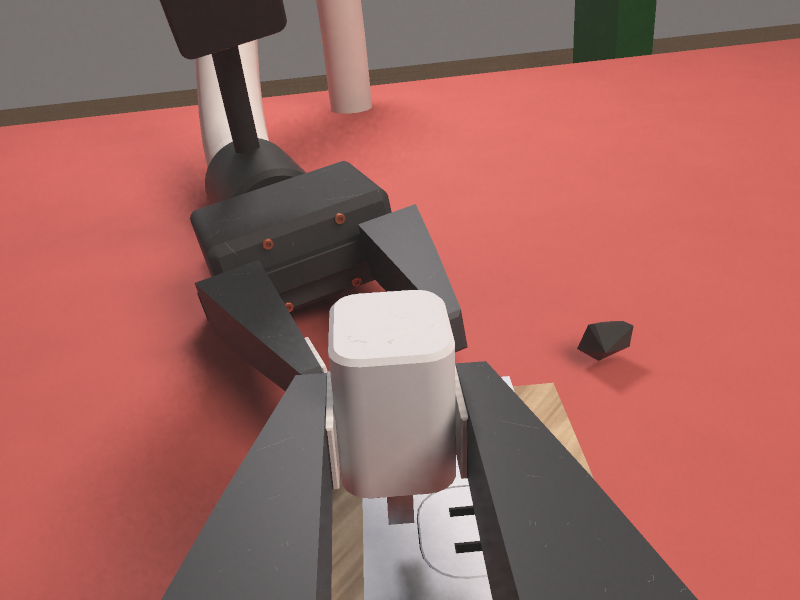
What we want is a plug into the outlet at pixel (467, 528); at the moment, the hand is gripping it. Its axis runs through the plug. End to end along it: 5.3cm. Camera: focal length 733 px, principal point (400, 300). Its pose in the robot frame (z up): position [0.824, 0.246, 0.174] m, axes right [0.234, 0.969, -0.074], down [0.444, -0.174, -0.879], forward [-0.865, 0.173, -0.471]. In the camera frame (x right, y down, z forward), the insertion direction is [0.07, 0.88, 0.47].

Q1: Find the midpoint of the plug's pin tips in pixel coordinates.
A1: (399, 504)
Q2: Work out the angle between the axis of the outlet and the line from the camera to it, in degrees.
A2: 44 degrees
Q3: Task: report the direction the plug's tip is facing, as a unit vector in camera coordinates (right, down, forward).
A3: [0.04, 0.88, 0.47]
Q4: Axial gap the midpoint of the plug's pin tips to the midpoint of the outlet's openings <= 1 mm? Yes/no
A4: no
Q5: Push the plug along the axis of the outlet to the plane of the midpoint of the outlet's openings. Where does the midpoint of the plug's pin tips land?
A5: (403, 538)
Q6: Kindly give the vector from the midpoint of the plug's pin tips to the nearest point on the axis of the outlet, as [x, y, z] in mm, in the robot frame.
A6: [1.6, 17.2, 0.0]
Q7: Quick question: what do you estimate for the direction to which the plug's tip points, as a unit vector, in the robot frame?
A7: [-0.01, -0.03, -1.00]
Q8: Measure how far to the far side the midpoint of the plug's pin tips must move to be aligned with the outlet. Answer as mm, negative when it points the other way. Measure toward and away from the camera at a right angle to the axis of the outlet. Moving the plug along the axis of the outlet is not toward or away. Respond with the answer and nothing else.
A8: 2.3
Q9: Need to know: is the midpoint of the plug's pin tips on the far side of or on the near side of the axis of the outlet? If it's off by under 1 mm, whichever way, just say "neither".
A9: near side
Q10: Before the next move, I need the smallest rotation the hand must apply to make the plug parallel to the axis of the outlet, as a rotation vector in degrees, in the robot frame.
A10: [2, 0, 0]
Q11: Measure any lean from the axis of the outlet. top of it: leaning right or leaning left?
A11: right
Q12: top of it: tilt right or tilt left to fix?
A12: left
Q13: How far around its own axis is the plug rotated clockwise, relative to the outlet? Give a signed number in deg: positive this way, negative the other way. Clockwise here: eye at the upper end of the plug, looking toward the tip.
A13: -1
